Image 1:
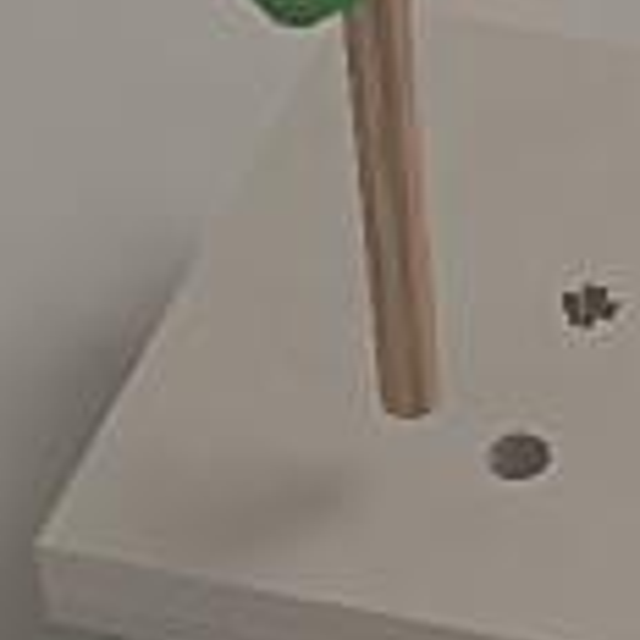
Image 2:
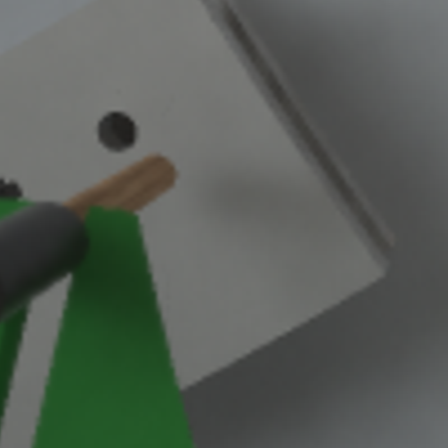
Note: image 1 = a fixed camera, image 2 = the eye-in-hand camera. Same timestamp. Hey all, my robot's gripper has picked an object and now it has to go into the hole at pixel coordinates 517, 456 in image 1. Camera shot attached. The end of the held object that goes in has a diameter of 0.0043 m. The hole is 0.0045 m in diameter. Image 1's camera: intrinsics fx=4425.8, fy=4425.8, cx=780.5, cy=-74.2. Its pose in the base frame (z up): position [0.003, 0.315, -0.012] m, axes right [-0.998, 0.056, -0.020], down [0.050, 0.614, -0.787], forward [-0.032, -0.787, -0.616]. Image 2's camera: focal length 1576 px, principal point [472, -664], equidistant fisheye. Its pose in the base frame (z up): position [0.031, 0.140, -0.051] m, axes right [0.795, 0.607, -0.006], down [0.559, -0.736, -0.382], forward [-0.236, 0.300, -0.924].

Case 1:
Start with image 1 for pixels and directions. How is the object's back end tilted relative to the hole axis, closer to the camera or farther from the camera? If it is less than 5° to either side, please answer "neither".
neither
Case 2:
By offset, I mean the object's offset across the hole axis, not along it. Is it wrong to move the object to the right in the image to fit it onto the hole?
No
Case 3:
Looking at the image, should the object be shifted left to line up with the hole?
No
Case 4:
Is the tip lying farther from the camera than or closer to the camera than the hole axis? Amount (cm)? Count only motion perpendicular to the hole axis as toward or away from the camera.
0.04 cm closer
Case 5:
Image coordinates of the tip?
[412, 400]
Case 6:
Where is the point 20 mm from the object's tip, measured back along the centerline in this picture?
[391, 174]
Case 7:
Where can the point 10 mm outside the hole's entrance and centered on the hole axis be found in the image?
[509, 349]
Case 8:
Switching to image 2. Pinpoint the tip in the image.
[157, 173]
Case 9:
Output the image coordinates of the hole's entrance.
[117, 131]
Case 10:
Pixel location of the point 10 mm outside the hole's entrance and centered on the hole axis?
[95, 141]
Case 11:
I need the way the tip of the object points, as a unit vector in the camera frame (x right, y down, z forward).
[0.02, 0.38, 0.93]
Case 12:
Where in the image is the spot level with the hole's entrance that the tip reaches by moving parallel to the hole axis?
[169, 165]
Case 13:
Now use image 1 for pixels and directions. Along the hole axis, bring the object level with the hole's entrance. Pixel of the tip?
[418, 469]
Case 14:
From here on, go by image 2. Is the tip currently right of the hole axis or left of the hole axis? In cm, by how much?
0.58 cm right
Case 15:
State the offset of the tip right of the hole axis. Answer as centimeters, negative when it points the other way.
0.58
